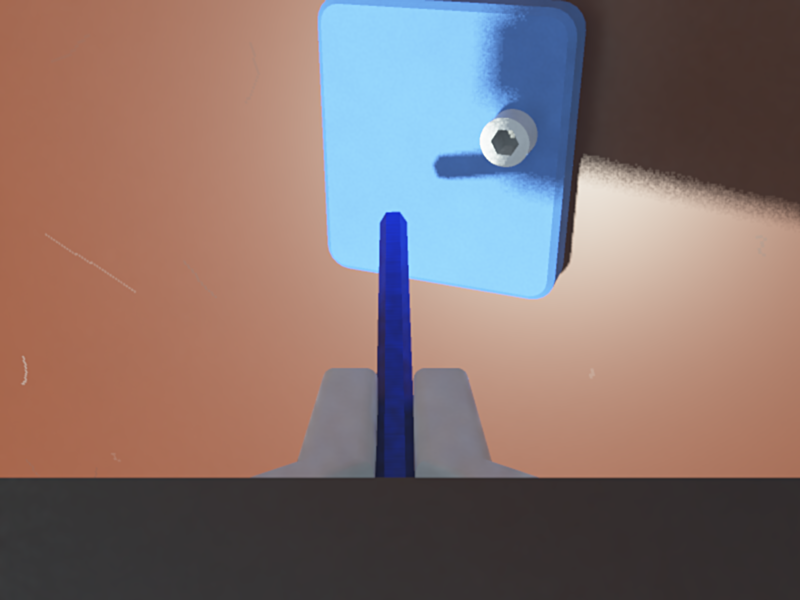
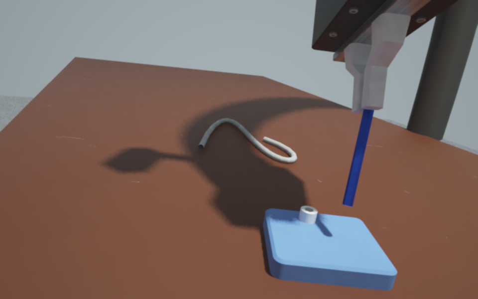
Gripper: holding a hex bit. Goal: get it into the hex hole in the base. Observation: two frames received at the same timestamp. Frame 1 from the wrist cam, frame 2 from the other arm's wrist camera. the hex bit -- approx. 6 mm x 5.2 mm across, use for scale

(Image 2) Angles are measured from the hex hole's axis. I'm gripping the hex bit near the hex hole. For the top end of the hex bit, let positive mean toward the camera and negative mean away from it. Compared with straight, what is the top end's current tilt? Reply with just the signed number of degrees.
-23
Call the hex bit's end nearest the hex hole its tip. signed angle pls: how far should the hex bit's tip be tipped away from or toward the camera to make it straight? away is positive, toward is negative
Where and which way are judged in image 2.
+23°
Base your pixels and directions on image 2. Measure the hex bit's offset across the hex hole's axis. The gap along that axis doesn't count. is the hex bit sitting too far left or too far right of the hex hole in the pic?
too far right
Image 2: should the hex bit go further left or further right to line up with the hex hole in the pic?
further left
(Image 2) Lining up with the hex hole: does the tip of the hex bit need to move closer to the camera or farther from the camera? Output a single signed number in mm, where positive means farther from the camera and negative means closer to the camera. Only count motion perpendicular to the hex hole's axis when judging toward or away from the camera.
13.4
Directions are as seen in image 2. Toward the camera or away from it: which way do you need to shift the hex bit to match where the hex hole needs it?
Away
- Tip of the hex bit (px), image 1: (393, 221)
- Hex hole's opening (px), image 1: (504, 142)
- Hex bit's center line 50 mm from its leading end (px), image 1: (394, 368)
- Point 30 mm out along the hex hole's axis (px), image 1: (462, 187)
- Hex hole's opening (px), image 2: (309, 209)
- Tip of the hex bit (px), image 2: (347, 205)
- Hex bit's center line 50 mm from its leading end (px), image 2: (365, 123)
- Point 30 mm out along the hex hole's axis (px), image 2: (318, 167)
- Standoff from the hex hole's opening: 15.3 mm
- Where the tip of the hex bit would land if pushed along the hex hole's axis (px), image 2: (341, 228)
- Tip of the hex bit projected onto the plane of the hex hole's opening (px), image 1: (417, 198)
